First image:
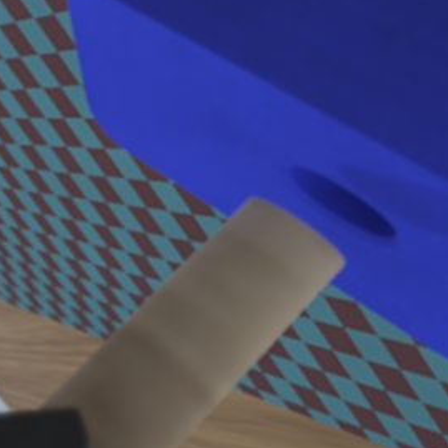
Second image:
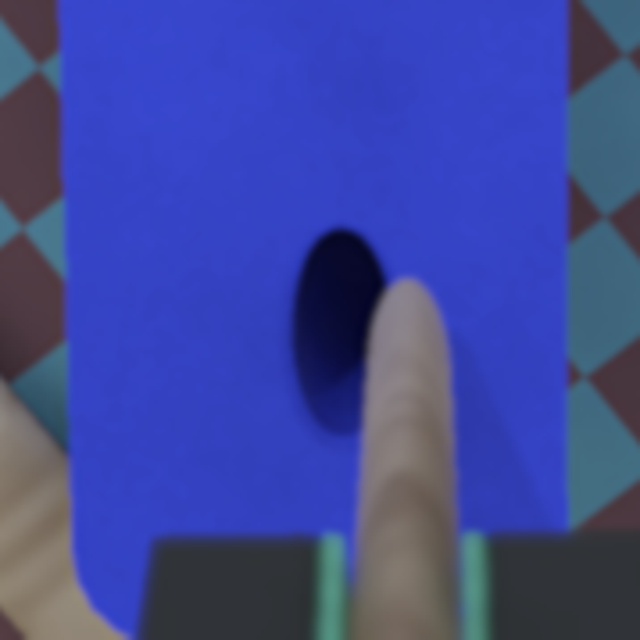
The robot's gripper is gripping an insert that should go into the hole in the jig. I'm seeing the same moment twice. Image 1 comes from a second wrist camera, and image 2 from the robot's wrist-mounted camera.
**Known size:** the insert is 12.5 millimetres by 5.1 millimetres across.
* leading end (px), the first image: (295, 230)
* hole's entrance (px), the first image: (337, 204)
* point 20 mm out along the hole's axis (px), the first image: (229, 329)
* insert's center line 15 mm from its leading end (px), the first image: (204, 325)
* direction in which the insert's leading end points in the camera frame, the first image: [0.72, -0.59, 0.37]
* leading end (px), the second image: (409, 378)
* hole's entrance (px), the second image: (341, 335)
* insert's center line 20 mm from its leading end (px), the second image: (408, 503)
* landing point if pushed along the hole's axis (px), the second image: (412, 333)
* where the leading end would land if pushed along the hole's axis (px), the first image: (338, 181)
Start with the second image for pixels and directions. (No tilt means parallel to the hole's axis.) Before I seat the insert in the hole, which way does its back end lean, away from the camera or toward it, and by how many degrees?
Toward the camera, by 2 degrees.
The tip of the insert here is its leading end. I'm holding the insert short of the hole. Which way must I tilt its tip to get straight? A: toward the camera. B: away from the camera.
A
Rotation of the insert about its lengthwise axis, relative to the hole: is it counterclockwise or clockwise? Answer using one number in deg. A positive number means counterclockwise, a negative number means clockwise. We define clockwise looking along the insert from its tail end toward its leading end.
1
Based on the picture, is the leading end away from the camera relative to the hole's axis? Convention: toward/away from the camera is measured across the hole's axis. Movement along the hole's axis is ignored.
no
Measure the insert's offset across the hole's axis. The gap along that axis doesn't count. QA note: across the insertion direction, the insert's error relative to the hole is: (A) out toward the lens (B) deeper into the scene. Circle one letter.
A
